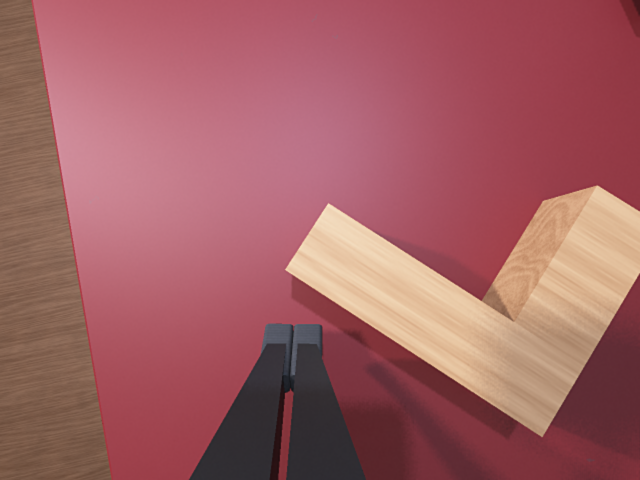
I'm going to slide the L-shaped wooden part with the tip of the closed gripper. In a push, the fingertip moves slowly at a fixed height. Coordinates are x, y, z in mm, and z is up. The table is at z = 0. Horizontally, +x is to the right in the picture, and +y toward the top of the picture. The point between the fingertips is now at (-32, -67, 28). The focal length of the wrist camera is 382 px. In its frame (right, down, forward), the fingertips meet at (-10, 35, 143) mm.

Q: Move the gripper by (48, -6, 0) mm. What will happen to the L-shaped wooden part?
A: It slides along with almost no turn.

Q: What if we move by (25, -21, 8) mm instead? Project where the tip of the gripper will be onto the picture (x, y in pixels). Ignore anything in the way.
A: (363, 399)

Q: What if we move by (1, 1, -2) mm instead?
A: (296, 328)

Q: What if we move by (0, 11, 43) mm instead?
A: (282, 320)
